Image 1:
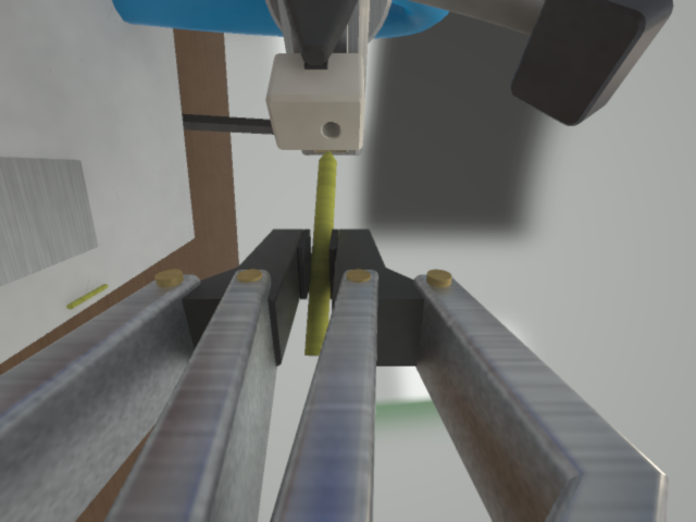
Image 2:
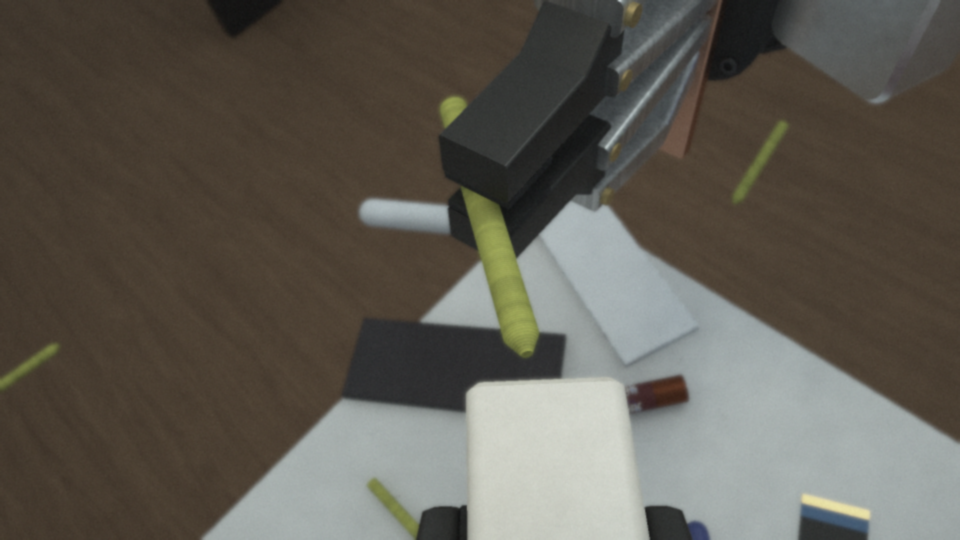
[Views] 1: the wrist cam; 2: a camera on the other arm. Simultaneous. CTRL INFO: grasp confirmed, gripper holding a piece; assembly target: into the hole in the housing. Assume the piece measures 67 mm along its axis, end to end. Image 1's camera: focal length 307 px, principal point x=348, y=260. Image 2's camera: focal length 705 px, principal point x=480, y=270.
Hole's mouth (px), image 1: x=331, y=130
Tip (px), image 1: x=328, y=152
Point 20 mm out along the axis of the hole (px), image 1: x=329, y=171
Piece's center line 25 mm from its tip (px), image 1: x=324, y=218
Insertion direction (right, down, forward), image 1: [0.00, -0.88, 0.48]
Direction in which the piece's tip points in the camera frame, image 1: [0.03, -0.95, 0.31]
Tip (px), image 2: x=527, y=354
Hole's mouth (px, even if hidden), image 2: x=533, y=411
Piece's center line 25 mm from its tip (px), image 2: x=494, y=245
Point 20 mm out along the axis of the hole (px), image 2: x=526, y=305
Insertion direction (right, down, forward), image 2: [0.02, 0.80, -0.61]
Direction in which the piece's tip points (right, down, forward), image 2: [0.21, 0.75, -0.63]
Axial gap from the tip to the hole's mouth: 11 mm
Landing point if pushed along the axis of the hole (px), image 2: x=531, y=413
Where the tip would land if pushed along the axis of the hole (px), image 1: x=329, y=131
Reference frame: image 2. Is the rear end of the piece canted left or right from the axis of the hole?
Left
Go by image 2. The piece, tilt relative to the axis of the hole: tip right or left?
Right
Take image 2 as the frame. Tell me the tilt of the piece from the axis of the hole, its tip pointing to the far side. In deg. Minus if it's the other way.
-1.5
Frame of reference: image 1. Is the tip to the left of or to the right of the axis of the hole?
Left
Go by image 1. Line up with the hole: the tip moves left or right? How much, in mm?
Right, 1 mm
